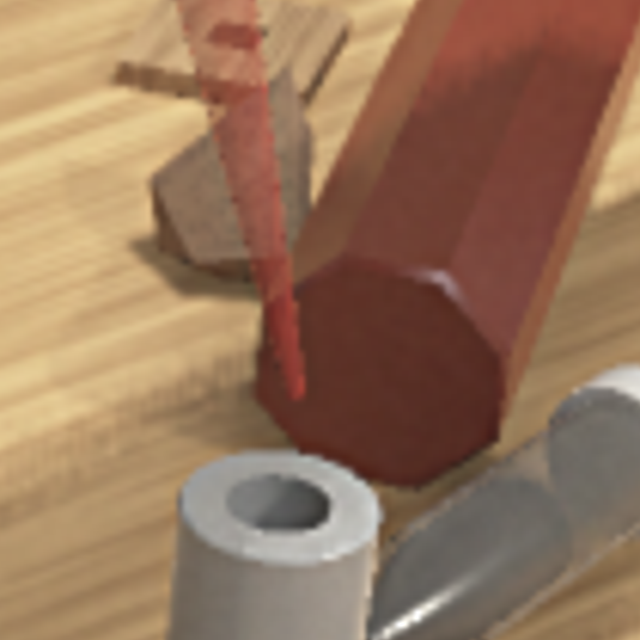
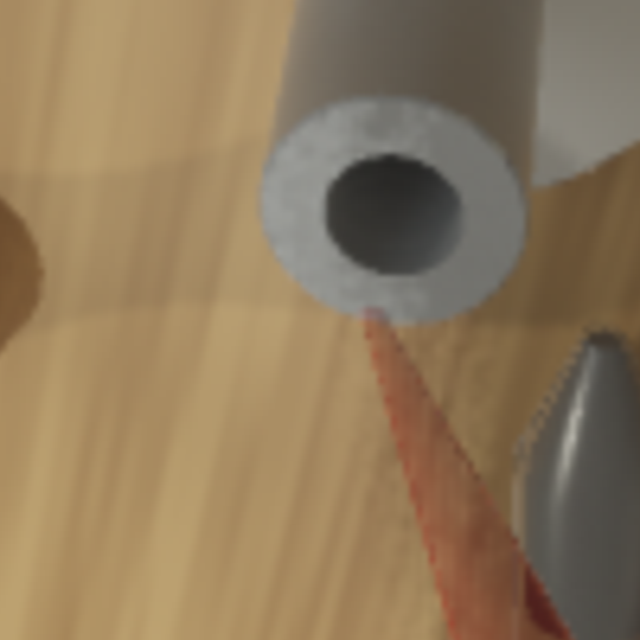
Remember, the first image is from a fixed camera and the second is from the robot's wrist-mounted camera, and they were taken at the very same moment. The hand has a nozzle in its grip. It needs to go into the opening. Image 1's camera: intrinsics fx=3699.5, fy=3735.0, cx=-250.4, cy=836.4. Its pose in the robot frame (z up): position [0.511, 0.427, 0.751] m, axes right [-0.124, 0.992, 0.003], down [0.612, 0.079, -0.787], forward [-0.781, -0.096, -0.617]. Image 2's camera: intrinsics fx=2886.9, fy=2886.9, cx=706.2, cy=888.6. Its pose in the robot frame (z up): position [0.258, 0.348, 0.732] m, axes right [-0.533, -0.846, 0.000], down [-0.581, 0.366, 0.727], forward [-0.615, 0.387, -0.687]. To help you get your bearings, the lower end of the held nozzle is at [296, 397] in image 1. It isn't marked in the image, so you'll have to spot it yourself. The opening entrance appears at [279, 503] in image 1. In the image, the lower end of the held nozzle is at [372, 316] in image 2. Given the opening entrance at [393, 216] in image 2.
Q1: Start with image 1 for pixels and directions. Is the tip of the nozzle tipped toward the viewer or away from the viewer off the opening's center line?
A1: Toward

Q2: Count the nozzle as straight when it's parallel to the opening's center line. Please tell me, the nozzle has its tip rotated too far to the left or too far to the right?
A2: Too far to the right.

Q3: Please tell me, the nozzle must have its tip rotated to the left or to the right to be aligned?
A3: To the left.
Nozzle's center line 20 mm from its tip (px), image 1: [262, 226]
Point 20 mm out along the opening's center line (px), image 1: [295, 348]
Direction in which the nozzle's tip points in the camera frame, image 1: [0.25, 0.86, 0.45]
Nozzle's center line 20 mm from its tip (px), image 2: [432, 457]
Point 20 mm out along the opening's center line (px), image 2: [375, 359]
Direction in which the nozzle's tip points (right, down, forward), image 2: [-0.31, -0.67, 0.67]
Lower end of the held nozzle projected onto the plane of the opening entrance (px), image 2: [385, 217]
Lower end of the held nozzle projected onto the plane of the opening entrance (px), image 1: [284, 505]
